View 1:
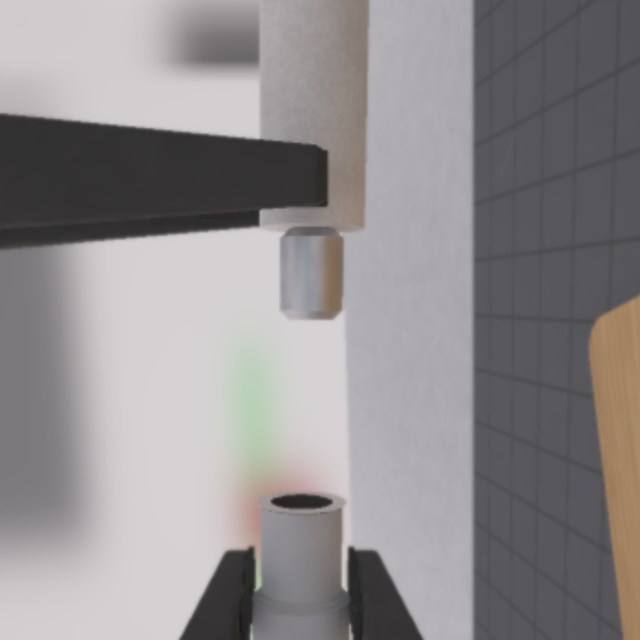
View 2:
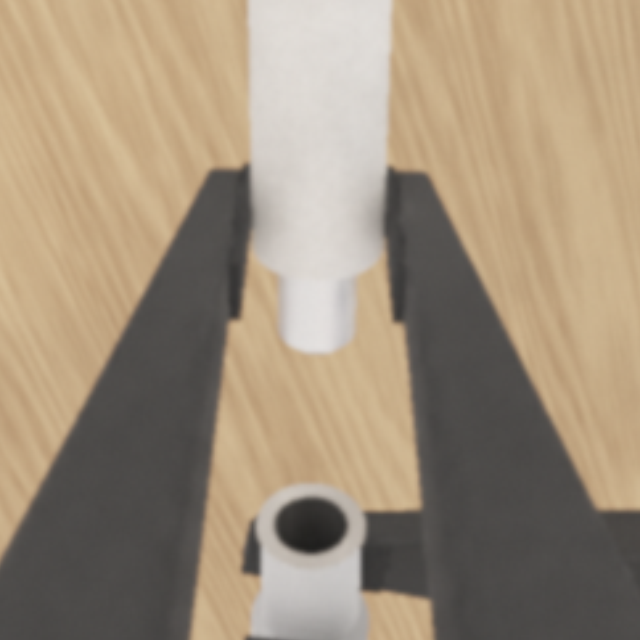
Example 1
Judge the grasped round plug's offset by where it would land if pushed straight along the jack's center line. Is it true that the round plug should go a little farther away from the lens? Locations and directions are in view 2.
No

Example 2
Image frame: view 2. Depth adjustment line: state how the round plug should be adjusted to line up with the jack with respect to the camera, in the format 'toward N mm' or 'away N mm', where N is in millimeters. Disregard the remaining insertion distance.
toward 1.4 mm

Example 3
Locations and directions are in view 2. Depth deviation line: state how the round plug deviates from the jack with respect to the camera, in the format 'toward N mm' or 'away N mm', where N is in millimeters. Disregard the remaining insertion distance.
away 1.4 mm
